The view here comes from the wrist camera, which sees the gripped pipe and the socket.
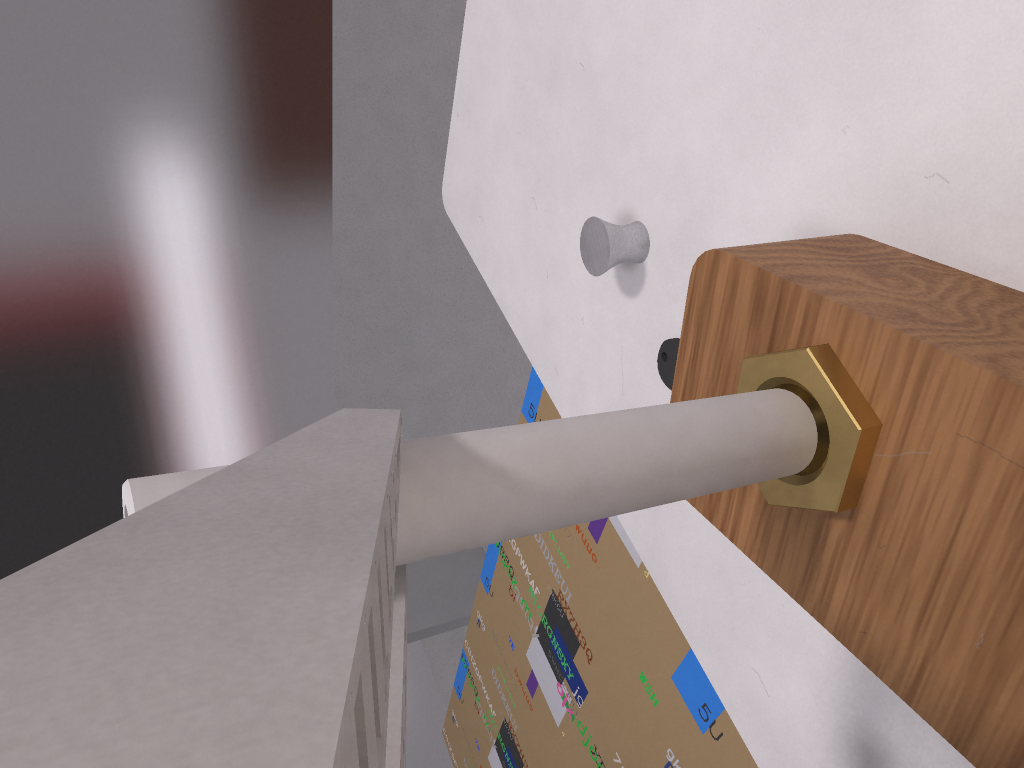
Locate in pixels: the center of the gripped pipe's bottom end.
(779,432)
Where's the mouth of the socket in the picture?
(786,431)
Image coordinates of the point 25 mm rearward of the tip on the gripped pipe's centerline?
(699,447)
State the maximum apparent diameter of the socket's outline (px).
95
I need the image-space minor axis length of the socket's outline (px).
66
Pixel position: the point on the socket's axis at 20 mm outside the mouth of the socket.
(715,448)
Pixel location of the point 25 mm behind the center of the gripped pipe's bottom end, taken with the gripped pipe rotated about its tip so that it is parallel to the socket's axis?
(689,453)
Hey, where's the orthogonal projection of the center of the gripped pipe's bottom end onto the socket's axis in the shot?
(780,432)
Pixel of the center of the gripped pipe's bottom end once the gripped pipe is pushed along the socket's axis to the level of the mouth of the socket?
(785,430)
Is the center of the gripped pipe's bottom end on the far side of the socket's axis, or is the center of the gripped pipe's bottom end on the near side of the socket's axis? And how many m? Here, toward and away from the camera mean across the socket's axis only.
0.0003 m to the far side
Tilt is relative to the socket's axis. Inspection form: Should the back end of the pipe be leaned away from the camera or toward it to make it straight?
The back end should be leaned 8.4° away from the camera.
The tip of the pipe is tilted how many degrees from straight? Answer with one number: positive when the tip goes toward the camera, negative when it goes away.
-8.4°
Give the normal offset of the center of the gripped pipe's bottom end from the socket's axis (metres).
0.0003
